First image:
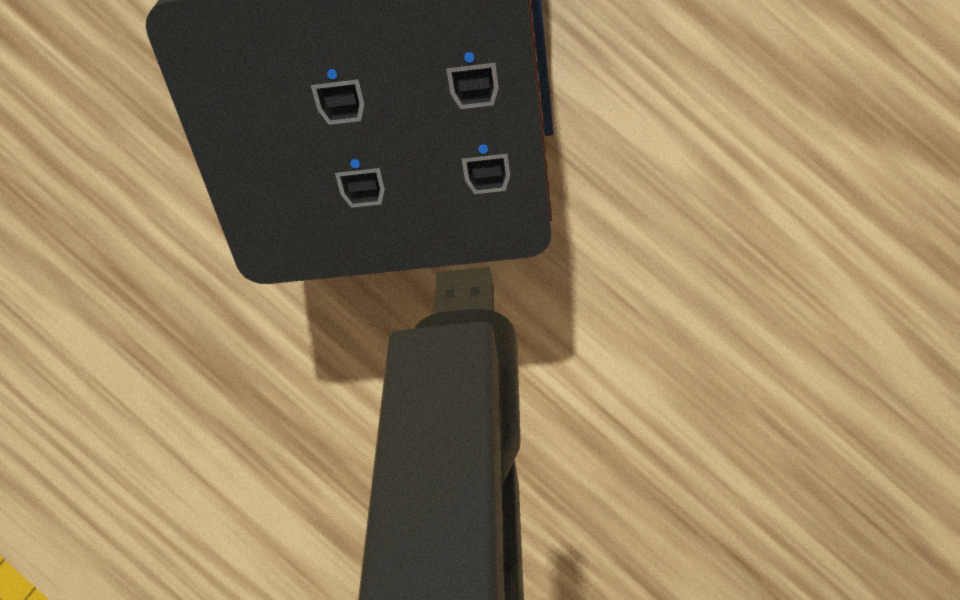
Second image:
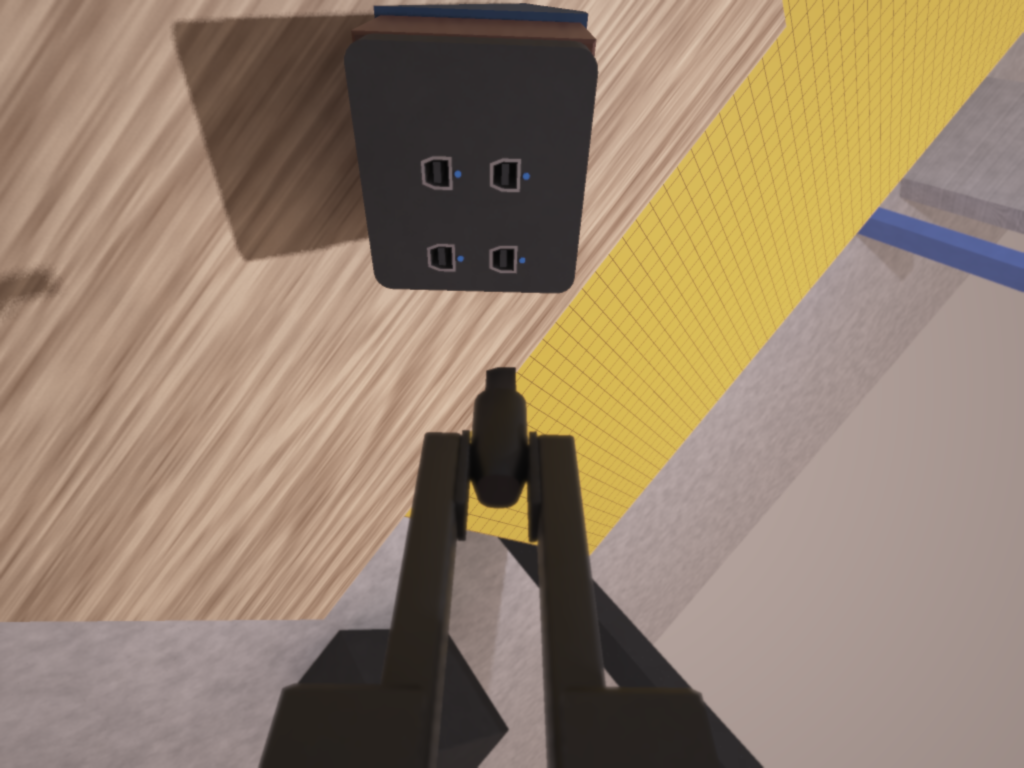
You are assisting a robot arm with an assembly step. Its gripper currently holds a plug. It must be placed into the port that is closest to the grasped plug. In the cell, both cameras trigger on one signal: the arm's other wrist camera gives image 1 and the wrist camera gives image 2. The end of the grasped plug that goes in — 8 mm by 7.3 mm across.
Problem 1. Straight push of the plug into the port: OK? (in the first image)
Yes. It's lined up and straight, so push it straight in.
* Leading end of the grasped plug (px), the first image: (466,287)
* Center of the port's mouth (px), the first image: (473,86)
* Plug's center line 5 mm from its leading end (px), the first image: (466,308)
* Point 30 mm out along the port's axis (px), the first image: (471,160)
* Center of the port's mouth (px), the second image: (503,259)
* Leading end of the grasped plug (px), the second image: (500,379)
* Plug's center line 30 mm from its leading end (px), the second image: (498,468)
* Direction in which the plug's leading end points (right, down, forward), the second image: [0.00, -0.62, 0.78]
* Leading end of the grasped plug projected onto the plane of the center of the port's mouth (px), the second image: (503,259)
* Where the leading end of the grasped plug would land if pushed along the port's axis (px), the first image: (473,86)
